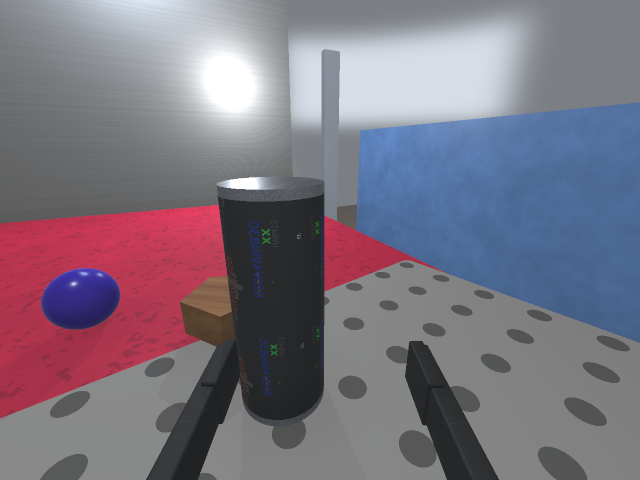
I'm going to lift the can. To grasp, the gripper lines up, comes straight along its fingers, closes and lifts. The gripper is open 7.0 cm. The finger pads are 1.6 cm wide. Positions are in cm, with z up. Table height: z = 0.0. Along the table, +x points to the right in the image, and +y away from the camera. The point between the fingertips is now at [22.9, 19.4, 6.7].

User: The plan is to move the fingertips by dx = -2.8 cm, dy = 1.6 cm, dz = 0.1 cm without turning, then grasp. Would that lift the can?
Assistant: No.
